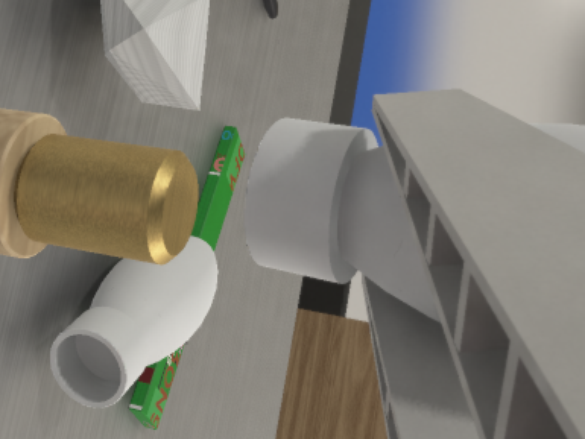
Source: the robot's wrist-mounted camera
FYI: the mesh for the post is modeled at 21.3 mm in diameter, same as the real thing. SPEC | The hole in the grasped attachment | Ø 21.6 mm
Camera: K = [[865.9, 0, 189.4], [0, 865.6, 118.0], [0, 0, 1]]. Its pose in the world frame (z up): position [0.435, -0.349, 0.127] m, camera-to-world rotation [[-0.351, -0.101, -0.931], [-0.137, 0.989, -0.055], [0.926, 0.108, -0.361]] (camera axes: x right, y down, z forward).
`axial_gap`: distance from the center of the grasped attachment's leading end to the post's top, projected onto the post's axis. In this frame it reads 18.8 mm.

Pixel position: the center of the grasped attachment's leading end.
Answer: (275, 191)
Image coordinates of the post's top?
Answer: (180, 208)
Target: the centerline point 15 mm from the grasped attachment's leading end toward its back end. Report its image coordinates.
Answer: (360, 206)
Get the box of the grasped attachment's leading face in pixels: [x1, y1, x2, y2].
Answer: [243, 117, 303, 265]
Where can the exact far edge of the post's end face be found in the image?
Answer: (196, 210)
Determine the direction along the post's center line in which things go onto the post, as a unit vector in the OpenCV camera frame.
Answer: [-0.93, -0.11, 0.36]
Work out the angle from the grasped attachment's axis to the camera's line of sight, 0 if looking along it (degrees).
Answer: 68
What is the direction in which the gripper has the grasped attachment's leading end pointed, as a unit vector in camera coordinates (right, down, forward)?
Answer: [-0.87, -0.12, 0.47]
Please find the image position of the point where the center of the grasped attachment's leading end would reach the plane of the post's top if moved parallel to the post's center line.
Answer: (174, 177)
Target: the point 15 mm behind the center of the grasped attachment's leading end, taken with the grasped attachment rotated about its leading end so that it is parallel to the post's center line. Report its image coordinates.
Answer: (363, 204)
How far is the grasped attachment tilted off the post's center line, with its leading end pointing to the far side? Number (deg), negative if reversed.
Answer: 7
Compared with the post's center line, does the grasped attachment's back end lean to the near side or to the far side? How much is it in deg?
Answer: 7° to the near side
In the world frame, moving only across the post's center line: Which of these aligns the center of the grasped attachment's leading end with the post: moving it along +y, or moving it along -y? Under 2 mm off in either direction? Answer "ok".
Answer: +y
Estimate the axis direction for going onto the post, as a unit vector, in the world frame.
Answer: [0.00, 0.00, -1.00]
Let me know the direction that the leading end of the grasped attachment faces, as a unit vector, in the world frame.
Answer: [-0.12, -0.03, -0.99]
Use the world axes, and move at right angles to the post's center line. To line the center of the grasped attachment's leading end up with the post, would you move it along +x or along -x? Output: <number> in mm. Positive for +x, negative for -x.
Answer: -5.6
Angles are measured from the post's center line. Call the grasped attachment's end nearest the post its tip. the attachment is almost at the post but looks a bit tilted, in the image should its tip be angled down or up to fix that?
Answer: its tip should be angled down.
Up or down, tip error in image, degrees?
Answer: Up 2°
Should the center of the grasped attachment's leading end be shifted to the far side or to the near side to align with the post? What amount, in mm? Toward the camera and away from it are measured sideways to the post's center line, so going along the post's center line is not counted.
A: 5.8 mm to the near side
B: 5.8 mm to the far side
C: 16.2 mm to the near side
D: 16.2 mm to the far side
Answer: B
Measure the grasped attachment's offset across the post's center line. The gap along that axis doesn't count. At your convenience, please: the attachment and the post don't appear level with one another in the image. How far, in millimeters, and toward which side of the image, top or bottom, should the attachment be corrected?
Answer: Toward the bottom, 5.5 mm
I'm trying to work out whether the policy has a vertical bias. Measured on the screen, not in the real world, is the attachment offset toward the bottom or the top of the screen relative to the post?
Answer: Top
